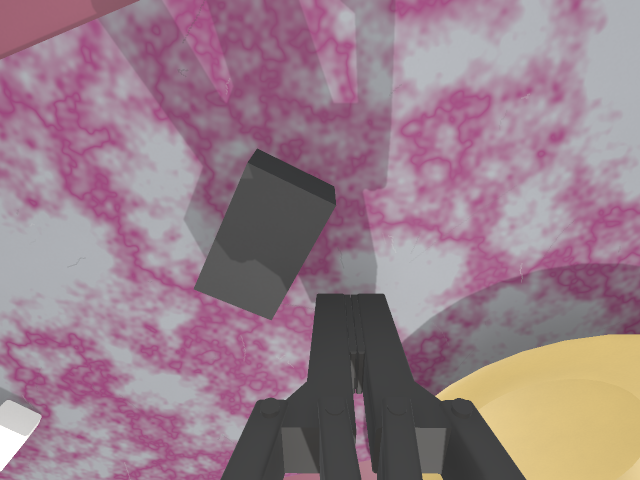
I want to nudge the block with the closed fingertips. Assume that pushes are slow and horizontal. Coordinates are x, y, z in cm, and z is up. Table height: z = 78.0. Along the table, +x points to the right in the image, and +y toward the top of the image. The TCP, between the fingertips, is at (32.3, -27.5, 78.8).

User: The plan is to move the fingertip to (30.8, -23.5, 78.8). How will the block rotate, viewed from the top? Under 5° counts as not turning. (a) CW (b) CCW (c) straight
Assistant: b
